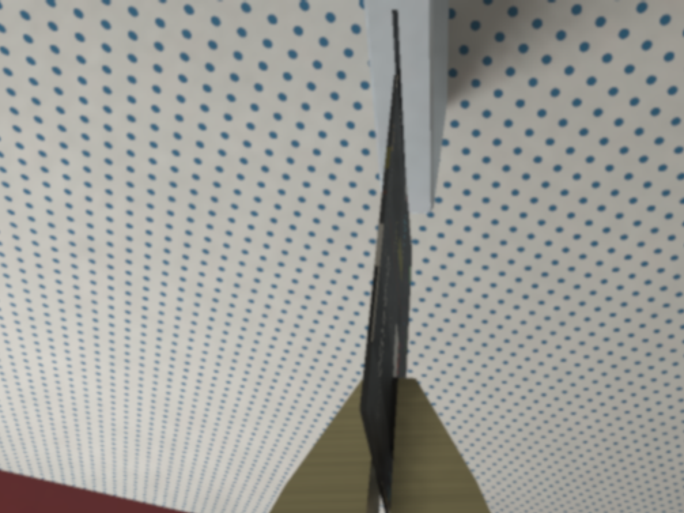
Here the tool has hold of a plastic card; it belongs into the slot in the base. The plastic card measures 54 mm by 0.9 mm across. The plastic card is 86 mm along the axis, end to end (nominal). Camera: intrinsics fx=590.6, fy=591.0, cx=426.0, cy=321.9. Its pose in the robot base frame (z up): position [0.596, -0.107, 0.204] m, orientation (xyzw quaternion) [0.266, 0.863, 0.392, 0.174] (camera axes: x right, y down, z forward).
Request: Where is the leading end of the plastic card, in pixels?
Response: [404, 175]
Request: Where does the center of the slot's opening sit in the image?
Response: [400, 117]
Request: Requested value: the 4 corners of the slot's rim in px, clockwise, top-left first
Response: [391, 13], [398, 13], [407, 197], [402, 197]
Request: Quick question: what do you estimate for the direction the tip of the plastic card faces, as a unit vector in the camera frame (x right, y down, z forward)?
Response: [0.02, -0.77, 0.64]
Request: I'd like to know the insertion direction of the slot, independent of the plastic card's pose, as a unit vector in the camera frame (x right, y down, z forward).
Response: [0.09, -0.77, 0.63]
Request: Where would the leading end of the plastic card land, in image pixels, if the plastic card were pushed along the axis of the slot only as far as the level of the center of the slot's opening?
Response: [410, 141]
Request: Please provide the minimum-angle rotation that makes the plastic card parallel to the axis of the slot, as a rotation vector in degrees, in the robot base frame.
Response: [2, 4, 0]
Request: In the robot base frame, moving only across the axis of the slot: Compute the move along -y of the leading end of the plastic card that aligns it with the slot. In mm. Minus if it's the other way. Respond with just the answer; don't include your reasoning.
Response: 7.3
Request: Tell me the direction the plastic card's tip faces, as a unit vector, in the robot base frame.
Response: [0.06, -0.04, -1.00]
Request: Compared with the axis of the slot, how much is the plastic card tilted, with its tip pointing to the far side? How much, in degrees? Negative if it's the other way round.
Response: 1
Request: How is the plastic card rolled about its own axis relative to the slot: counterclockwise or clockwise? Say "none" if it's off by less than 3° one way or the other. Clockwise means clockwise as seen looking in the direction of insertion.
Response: none
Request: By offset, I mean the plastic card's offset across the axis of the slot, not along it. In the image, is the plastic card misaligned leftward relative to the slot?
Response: No
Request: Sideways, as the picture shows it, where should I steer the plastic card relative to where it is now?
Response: Further left
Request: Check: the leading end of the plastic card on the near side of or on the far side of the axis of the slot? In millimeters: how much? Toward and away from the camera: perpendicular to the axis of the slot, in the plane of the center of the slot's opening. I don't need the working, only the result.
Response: Far side, 6.6 mm
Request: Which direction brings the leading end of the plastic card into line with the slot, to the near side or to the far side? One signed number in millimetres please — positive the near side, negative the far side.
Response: 6.6
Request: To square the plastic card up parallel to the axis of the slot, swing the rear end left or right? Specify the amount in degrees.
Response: Left, 4°
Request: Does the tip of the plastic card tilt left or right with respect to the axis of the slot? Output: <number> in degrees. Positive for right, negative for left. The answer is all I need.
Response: -4
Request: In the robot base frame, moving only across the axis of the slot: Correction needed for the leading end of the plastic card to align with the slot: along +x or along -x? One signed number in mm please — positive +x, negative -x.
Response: -2.3
